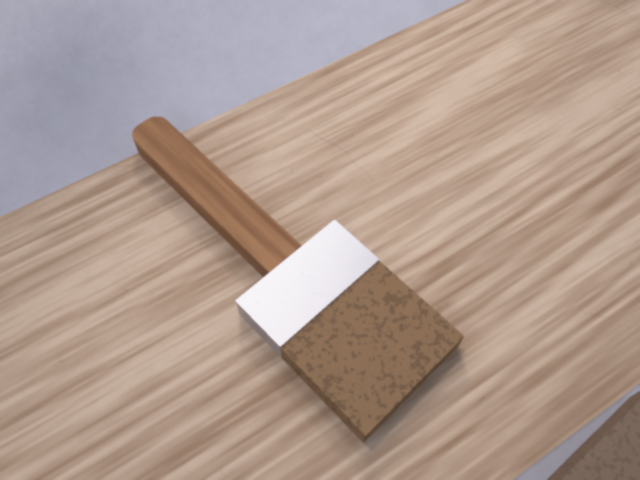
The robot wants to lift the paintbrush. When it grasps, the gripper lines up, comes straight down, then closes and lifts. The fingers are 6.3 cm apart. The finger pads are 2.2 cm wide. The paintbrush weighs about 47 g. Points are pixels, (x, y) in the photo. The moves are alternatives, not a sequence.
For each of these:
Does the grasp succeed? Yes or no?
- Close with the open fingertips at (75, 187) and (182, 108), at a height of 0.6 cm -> Yes
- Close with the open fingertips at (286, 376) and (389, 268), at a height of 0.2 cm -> Yes
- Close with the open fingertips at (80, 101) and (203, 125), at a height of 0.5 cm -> No
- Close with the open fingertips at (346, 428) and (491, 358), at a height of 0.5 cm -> No
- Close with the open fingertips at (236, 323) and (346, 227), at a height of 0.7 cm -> Yes
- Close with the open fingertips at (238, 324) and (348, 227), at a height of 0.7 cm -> Yes
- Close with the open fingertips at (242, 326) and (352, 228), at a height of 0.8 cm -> Yes
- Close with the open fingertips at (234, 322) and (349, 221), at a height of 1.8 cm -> No
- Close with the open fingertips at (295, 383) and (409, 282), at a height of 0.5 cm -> Yes
